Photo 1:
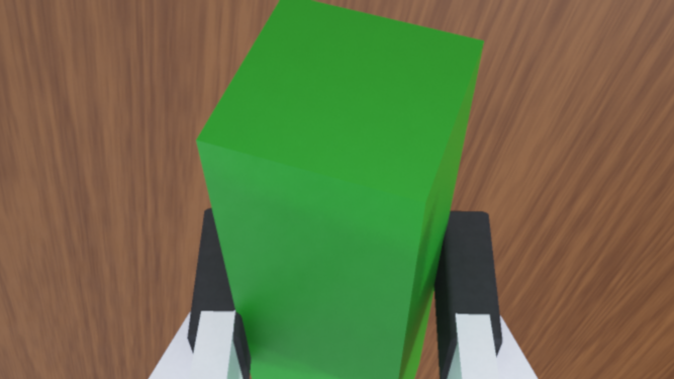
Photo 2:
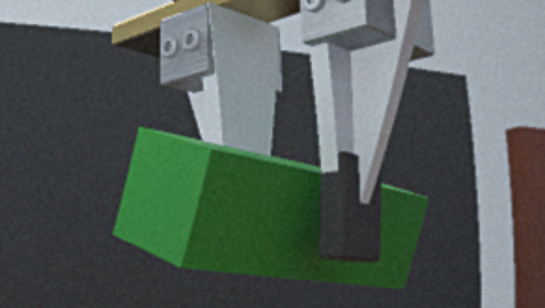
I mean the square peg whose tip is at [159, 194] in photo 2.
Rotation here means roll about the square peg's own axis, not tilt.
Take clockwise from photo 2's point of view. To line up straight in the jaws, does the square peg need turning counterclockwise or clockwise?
Counterclockwise

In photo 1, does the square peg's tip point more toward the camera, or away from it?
Toward
